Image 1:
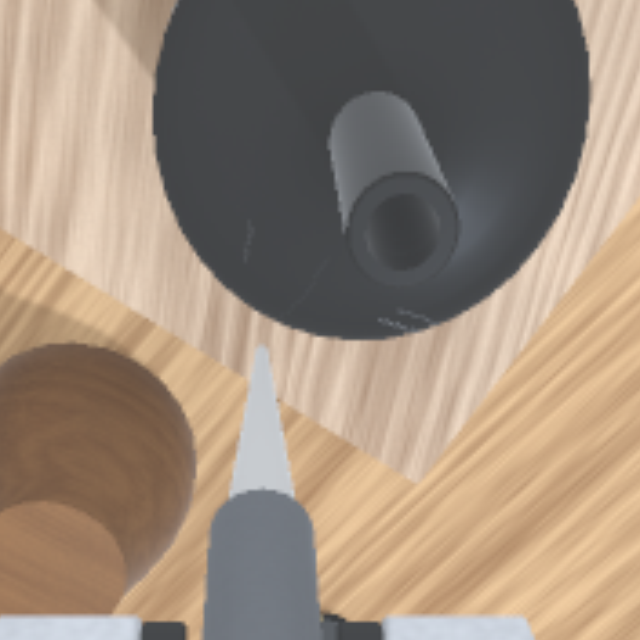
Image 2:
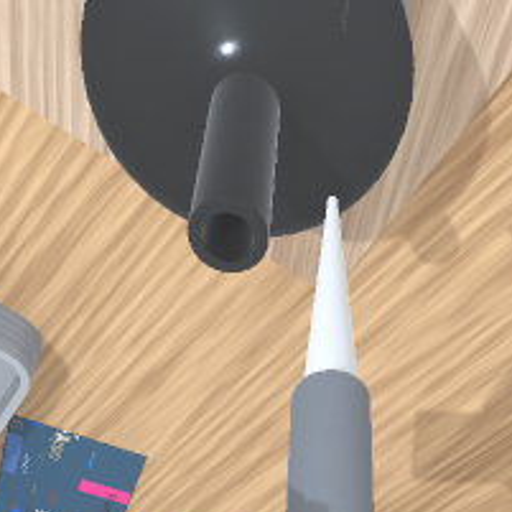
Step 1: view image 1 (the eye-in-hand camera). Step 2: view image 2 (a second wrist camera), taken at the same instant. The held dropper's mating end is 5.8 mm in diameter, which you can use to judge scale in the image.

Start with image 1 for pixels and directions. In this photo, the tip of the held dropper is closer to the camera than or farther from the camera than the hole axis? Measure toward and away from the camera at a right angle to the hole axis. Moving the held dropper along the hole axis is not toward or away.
farther

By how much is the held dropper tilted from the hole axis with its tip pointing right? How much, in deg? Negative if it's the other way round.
0.0
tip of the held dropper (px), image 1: [261, 351]
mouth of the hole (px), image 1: [403, 232]
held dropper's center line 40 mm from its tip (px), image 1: [261, 550]
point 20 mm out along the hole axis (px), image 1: [423, 300]
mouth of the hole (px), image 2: [228, 238]
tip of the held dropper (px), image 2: [332, 200]
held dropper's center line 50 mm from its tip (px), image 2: [330, 489]
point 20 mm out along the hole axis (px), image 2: [216, 327]
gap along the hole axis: 6.4 mm
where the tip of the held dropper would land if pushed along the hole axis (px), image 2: [332, 174]
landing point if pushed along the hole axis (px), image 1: [261, 328]

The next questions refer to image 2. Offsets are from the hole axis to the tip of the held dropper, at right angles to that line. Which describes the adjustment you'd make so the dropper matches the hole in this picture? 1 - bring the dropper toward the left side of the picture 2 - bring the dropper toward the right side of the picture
1
